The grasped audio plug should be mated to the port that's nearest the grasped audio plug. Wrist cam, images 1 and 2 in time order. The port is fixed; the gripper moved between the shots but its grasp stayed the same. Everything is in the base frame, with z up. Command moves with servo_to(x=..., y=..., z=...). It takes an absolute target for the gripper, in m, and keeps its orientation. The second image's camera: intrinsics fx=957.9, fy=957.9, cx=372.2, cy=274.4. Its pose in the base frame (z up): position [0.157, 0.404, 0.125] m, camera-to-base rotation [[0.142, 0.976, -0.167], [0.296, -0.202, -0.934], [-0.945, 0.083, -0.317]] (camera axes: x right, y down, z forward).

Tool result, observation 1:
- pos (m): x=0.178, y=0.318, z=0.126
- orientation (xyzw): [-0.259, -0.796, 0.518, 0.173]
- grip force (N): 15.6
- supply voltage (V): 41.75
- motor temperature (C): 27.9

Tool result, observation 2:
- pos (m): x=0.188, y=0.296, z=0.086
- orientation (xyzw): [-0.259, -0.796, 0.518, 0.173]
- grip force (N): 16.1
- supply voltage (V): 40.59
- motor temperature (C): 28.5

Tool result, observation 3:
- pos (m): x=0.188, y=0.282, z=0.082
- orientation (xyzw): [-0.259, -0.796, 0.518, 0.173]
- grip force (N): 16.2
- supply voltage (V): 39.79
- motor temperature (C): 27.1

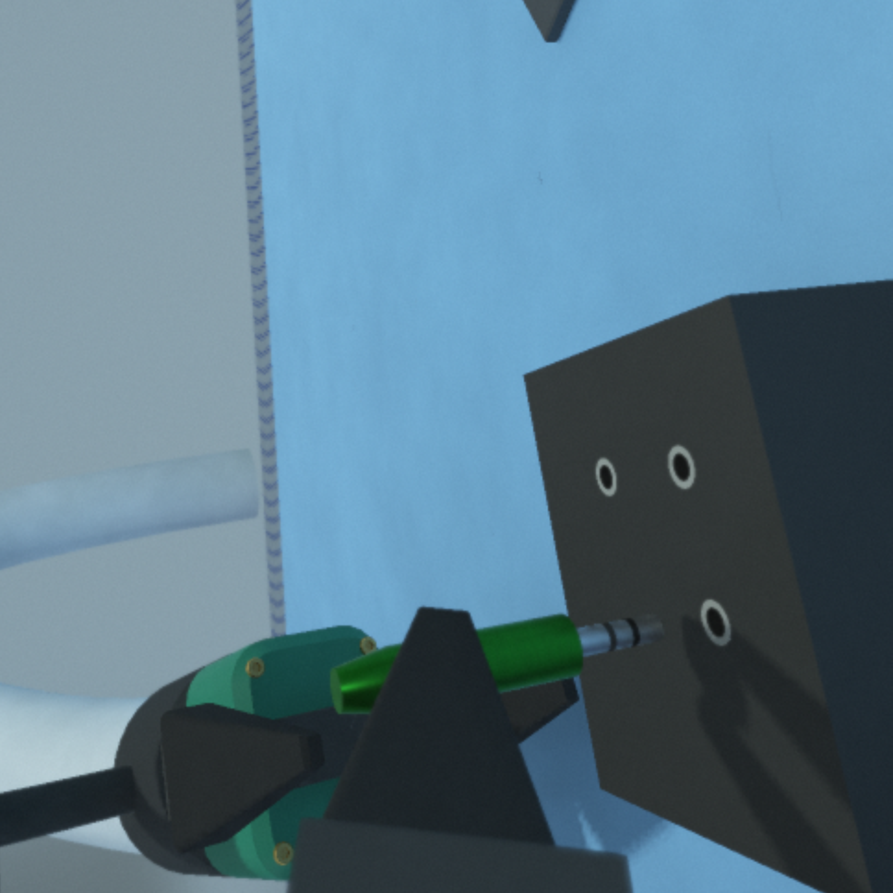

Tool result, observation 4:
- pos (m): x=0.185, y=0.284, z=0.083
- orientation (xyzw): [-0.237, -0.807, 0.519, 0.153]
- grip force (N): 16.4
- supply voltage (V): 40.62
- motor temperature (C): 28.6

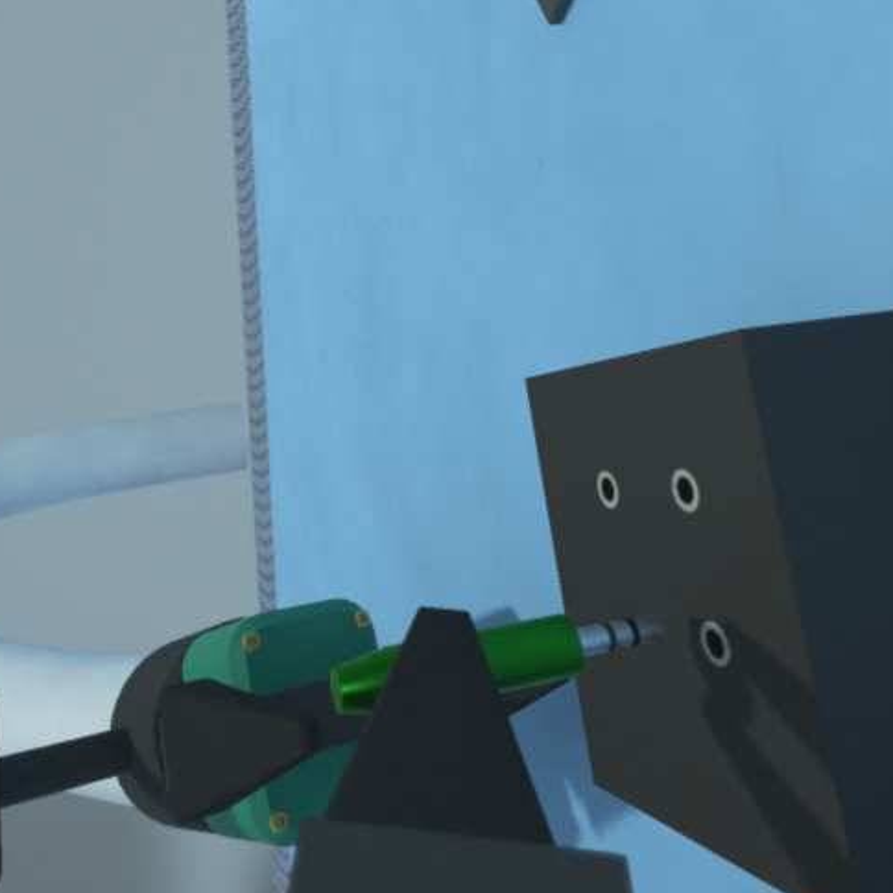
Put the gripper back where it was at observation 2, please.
servo_to(x=0.188, y=0.296, z=0.086)

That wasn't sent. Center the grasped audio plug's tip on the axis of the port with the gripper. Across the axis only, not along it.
servo_to(x=0.188, y=0.288, z=0.083)
